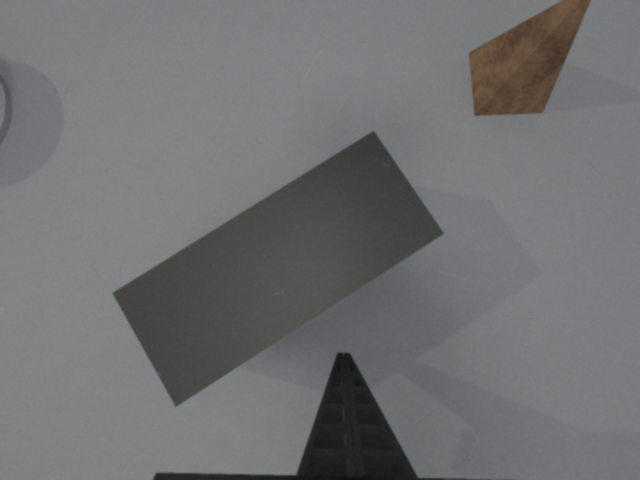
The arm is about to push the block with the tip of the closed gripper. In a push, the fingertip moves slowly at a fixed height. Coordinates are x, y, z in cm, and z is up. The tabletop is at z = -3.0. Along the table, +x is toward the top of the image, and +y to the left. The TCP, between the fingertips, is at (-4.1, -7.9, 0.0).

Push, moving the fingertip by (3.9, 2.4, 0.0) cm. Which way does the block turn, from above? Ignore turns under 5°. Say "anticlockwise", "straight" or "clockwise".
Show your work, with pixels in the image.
The push goes from (343, 358) to (297, 281).
In the image, it goes mostly up.
The center of mass is at (287, 266).
The push's line passes through the center of mass.
Pushing up, through the center of mass, slides it with almost no turn.
Answer: straight
